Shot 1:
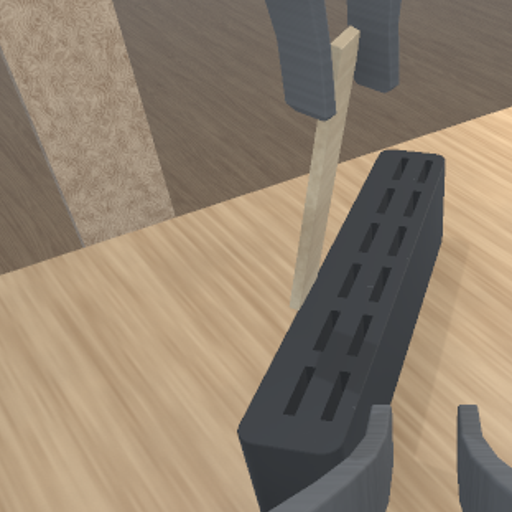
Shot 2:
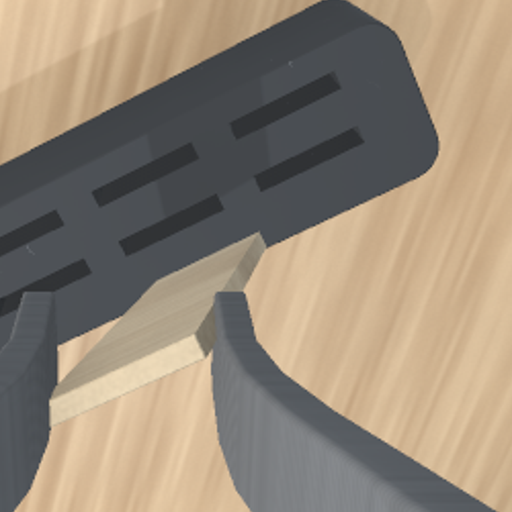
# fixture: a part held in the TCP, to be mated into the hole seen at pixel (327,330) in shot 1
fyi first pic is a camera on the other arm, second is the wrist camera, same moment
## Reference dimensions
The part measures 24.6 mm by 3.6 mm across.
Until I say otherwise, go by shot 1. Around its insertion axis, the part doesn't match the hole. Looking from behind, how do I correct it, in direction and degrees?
Clockwise by 2°
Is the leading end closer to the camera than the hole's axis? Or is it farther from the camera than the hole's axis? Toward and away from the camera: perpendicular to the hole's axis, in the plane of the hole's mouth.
Closer
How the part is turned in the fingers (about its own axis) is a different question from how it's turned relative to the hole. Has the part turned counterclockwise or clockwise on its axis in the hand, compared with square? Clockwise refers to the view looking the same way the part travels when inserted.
Counterclockwise
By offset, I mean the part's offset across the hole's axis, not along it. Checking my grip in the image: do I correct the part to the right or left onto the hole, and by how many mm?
Right, 6.8 mm
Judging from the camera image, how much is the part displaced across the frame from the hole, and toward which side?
6.8 mm toward the left
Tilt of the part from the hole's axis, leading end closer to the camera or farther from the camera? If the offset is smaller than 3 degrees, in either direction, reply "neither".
neither
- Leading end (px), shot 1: x=303, y=291
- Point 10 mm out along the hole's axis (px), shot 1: x=324, y=309
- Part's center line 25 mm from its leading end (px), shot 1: x=314, y=229
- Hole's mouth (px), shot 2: x=171, y=225
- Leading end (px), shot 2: x=210, y=264
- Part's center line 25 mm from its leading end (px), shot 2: x=191, y=289
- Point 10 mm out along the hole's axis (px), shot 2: x=172, y=239
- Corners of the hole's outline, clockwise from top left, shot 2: x=118, y=241, x=216, y=193, x=224, y=209, x=126, y=256
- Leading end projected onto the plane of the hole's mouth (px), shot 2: x=205, y=231
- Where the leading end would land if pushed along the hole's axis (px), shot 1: x=310, y=338
